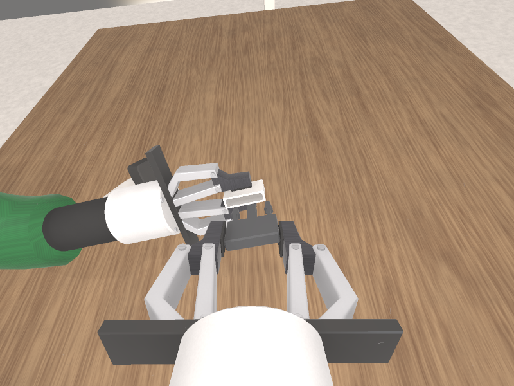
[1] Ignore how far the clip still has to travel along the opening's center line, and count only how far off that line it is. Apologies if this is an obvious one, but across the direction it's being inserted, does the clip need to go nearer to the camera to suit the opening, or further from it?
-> further
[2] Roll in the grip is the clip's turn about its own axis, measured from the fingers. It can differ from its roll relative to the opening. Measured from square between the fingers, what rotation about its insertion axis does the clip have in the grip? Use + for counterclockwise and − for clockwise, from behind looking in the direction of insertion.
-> 12°
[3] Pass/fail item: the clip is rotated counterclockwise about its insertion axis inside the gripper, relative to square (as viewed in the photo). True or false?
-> True
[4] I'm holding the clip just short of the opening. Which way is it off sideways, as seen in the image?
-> Right.
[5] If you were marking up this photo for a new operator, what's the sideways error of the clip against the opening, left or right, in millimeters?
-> Right, 7.0 mm
